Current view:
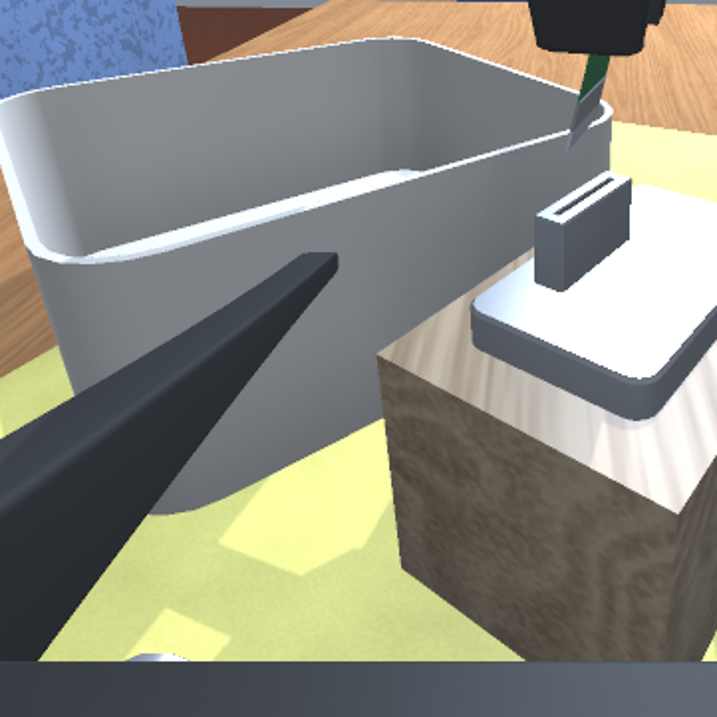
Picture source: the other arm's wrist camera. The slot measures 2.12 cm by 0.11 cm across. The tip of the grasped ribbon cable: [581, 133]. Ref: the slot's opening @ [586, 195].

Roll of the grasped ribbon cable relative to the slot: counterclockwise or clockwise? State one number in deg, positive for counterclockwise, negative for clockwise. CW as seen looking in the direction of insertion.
+17.4
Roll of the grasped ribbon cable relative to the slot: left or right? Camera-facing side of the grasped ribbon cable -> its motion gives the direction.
Right
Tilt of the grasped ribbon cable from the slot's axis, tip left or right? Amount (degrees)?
Left, 12.1 degrees
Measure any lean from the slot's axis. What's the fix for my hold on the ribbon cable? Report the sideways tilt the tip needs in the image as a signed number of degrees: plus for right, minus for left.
12.1°
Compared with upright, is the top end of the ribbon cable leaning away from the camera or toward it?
toward
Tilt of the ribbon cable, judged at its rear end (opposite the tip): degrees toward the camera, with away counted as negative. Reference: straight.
2.1°
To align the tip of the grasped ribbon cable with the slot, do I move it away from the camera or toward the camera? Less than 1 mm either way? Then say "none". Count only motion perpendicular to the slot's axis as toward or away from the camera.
Toward
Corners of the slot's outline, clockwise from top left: [554, 213], [610, 177], [614, 178], [558, 215]
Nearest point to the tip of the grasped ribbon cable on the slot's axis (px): [587, 139]
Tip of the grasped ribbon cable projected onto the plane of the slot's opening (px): [580, 187]
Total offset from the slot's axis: 3.9 mm
